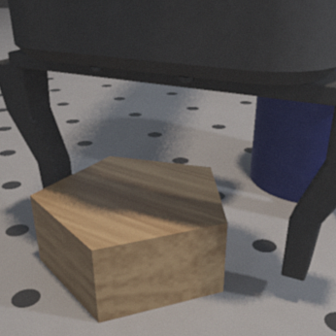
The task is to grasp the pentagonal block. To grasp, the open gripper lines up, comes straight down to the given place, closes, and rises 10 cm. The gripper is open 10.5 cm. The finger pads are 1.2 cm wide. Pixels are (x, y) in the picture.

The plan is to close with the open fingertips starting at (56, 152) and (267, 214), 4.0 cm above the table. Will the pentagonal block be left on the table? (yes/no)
yes
